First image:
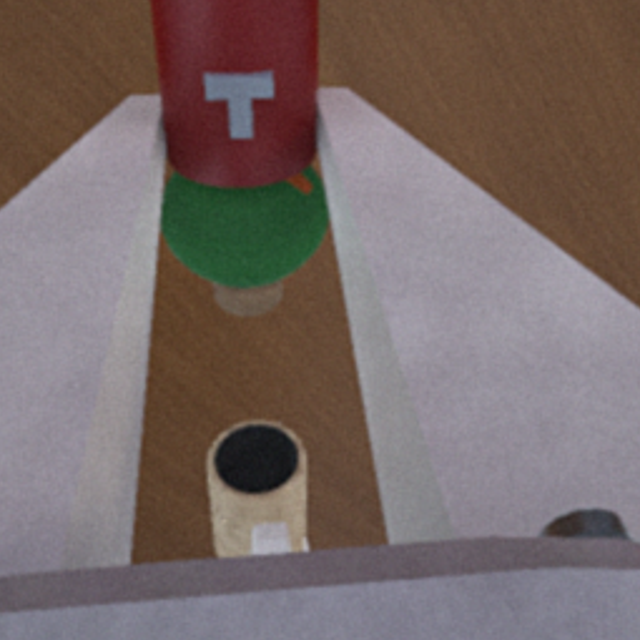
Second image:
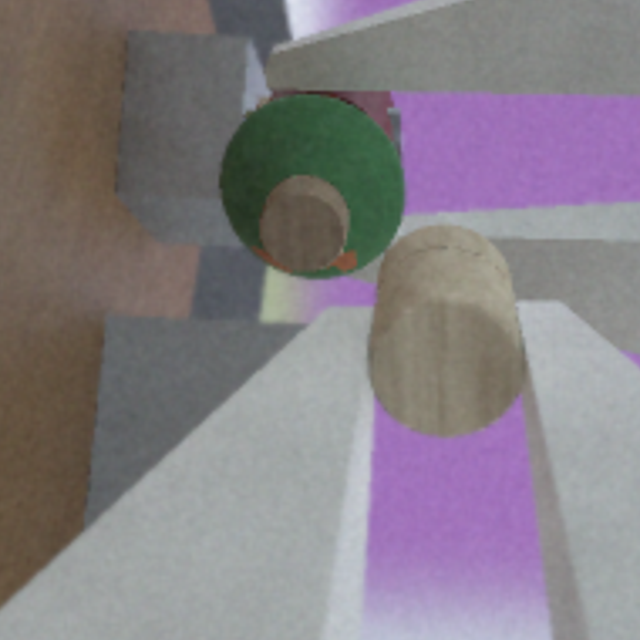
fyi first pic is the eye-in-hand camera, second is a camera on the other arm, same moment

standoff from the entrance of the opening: 20.8 mm
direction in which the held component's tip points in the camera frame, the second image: [0.07, 0.55, -0.83]

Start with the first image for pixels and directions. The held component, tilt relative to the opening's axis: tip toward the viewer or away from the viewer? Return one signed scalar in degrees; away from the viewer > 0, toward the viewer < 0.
0
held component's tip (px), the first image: (248, 294)

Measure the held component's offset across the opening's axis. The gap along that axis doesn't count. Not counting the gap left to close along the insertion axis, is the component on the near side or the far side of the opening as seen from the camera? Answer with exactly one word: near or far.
far

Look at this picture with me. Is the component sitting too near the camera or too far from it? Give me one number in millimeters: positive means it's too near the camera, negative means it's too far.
-20.8 mm
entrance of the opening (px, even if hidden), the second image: (444, 287)
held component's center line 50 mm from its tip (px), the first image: (237, 46)
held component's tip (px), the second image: (302, 233)
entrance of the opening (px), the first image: (256, 457)

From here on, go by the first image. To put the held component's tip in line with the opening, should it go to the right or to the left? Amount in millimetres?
0.0 mm
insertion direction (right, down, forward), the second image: [0.07, 0.55, -0.83]
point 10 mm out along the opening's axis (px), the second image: (443, 258)
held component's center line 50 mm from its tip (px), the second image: (328, 135)
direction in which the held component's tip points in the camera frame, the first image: [0.00, 0.85, 0.52]
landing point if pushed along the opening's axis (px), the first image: (252, 373)
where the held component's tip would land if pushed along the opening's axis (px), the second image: (286, 290)
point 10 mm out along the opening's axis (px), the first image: (254, 419)
